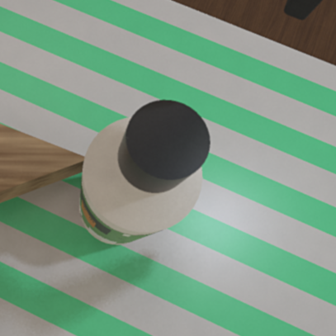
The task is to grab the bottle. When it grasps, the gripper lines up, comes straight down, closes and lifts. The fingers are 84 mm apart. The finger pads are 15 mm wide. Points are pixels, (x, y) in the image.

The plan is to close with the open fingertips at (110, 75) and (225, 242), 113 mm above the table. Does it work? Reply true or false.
true
